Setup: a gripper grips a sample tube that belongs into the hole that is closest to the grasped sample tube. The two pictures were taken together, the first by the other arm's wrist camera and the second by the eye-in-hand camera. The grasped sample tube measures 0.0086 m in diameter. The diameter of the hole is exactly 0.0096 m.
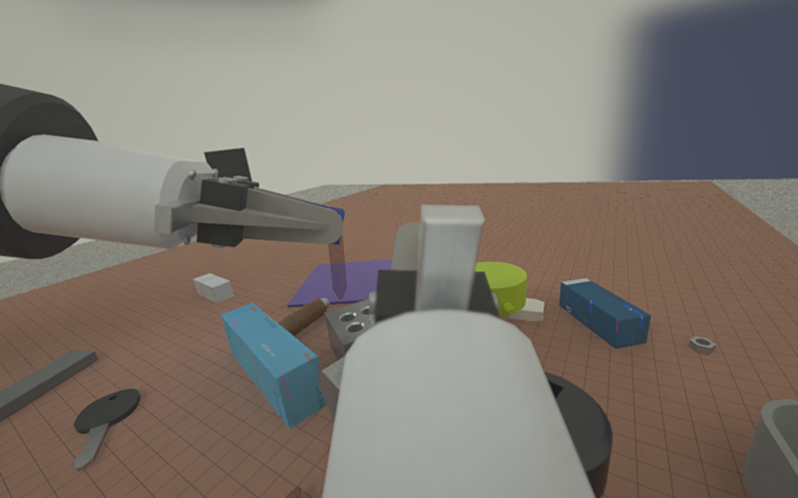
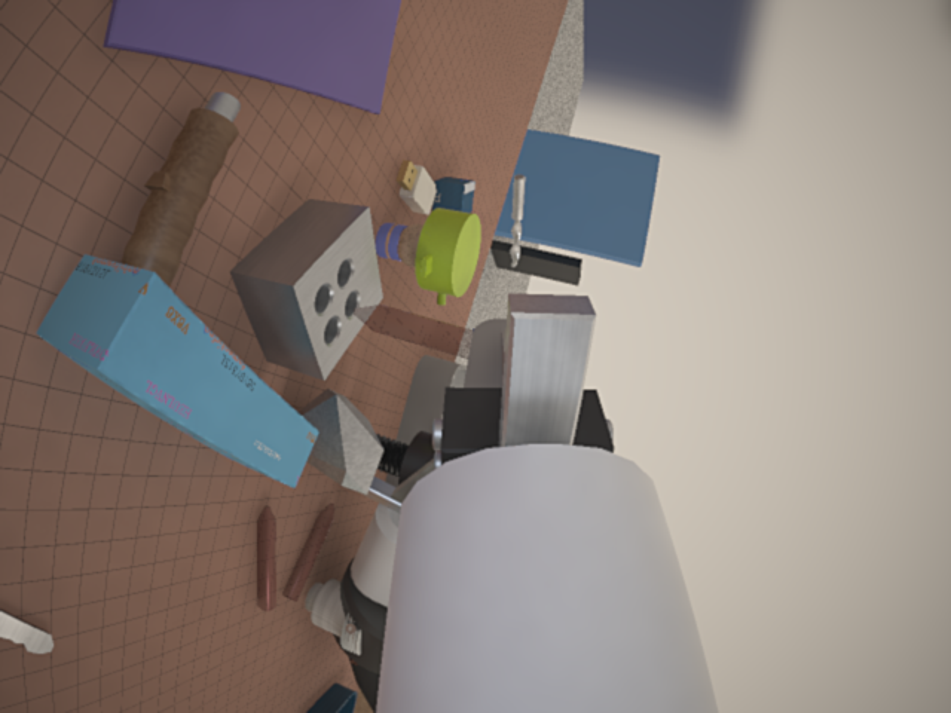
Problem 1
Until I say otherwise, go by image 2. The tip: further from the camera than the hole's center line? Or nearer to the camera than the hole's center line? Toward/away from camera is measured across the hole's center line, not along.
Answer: Nearer

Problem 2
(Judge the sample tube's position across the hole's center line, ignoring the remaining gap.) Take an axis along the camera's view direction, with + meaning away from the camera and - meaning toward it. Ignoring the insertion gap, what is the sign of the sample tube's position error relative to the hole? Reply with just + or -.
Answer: -

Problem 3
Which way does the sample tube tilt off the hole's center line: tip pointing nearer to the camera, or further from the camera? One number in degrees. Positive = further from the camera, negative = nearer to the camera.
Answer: -6

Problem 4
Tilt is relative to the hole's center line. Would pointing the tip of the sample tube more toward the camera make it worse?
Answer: Yes

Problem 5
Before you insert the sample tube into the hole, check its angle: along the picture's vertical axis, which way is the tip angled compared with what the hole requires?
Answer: Up
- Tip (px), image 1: (340, 298)
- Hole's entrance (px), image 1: (347, 316)
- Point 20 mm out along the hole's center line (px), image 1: (343, 288)
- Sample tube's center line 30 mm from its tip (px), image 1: (336, 254)
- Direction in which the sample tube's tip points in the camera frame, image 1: [0.01, 0.92, 0.39]
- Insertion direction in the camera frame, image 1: [0.10, 0.94, 0.32]
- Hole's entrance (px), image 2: (324, 299)
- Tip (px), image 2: (355, 311)
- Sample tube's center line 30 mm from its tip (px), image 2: (446, 337)
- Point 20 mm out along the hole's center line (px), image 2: (377, 312)
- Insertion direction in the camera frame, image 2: [-0.95, -0.25, 0.22]
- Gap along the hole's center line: 13.4 mm
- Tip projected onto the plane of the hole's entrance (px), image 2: (320, 303)
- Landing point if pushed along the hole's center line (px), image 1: (344, 317)
